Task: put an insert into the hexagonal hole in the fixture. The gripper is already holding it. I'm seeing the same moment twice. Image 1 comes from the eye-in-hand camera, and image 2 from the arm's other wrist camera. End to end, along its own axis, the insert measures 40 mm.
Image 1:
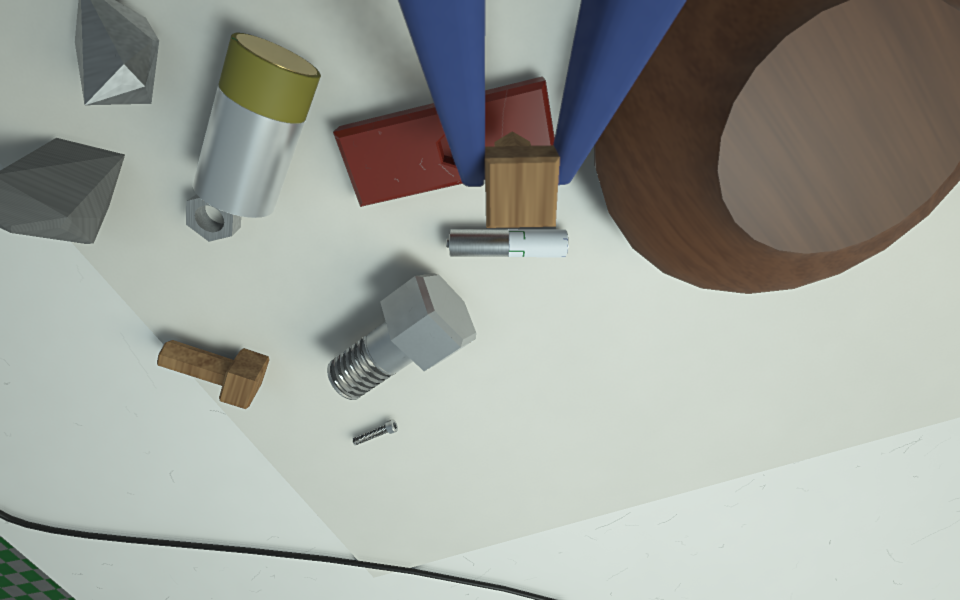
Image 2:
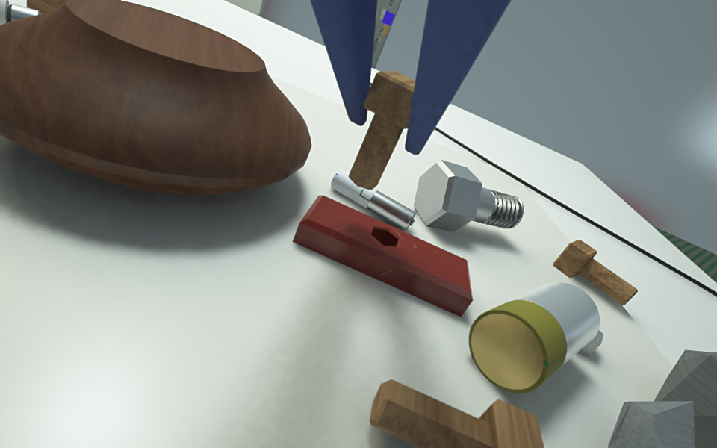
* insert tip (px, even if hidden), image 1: (511, 151)
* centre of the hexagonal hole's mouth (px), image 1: (456, 149)
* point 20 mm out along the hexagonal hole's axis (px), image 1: (454, 166)
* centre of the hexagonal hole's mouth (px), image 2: (385, 236)
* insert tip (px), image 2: (362, 182)
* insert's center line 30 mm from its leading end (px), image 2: (395, 108)
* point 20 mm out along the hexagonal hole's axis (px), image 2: (407, 195)
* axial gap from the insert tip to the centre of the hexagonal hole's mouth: 16.8 mm
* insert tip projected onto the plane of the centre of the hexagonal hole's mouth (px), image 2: (346, 218)
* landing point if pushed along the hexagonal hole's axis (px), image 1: (508, 138)

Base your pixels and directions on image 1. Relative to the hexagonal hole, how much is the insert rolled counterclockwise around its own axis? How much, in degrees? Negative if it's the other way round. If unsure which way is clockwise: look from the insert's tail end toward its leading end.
-11.8

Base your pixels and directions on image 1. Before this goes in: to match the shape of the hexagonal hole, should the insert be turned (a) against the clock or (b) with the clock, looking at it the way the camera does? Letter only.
a

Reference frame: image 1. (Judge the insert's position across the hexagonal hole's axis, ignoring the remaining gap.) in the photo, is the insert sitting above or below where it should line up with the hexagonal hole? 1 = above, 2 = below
1

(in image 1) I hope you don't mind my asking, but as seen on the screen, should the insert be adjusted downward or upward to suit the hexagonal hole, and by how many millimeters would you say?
Downward, 3.5 mm
